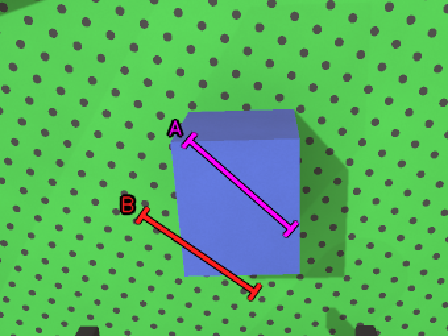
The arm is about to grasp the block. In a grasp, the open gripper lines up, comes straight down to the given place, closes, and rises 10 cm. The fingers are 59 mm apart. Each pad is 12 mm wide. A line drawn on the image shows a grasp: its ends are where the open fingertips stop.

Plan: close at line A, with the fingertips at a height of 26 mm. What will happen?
A finger hits the block on the way in.
